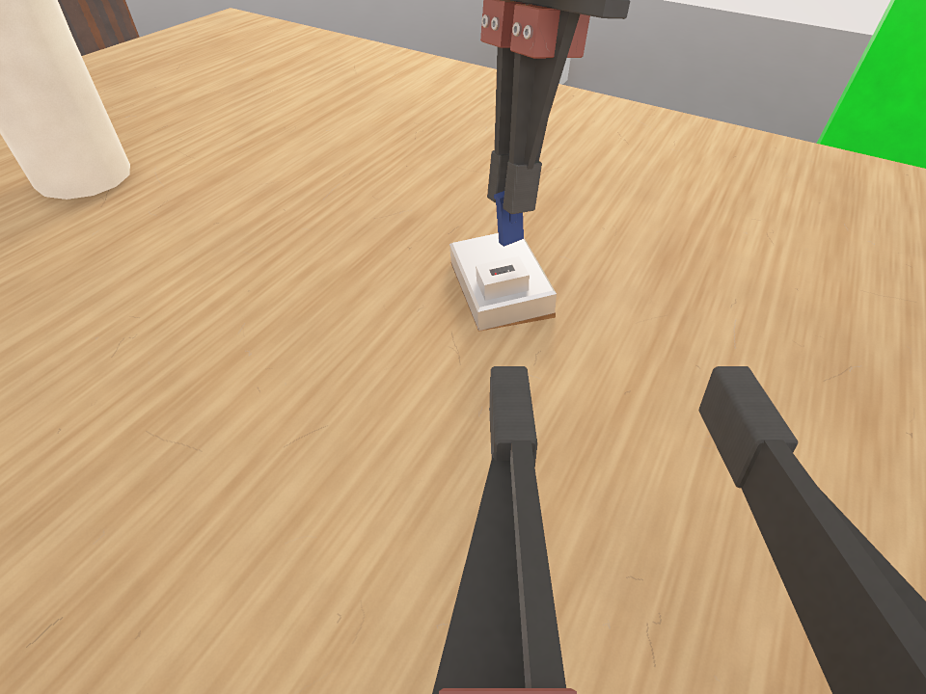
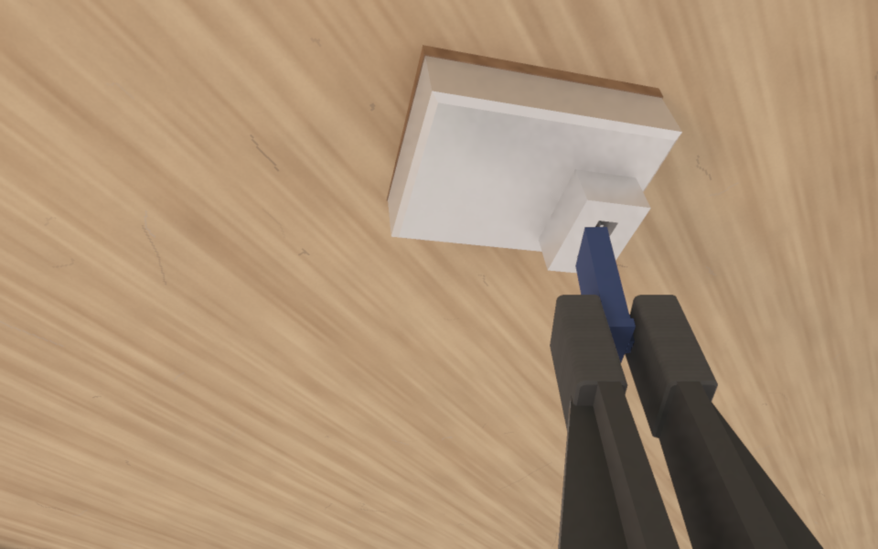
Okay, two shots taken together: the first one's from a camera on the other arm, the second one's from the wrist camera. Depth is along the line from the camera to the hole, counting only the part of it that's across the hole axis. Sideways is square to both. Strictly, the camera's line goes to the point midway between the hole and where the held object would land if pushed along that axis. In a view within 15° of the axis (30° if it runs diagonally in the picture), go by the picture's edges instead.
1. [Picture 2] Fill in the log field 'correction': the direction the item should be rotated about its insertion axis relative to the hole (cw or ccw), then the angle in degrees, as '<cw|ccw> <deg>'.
cw 15
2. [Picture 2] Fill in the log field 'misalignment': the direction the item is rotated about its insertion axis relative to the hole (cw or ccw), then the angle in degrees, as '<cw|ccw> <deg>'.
ccw 15
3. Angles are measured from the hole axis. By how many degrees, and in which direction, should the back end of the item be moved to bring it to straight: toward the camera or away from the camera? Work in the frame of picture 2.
3°, away from the camera
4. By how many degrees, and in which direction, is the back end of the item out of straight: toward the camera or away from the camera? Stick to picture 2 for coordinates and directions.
3°, toward the camera
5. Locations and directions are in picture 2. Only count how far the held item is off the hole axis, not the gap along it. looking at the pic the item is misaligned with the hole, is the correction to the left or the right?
to the right
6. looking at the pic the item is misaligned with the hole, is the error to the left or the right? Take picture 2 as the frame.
to the left
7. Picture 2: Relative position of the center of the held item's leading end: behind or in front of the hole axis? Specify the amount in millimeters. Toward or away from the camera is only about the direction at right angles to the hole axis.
12.0 mm in front
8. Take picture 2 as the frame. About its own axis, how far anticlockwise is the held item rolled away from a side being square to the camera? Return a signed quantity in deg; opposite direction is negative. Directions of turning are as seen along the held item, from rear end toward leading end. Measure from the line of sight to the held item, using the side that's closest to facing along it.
-19
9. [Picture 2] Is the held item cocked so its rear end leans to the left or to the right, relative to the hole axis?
Left
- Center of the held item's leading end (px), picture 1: [511, 241]
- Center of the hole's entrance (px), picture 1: [502, 270]
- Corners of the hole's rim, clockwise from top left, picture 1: [488, 269], [512, 264], [515, 270], [491, 275]
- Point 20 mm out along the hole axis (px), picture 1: [501, 240]
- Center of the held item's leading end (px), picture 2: [590, 246]
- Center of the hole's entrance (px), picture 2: [597, 240]
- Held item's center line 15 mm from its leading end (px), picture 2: [601, 296]
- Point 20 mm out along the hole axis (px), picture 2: [620, 301]
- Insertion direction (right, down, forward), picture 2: [-0.11, -0.75, 0.65]
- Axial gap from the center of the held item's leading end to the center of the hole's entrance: 10.9 mm
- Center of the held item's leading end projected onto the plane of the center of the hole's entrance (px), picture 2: [578, 213]
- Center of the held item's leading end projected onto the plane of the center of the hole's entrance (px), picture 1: [511, 257]
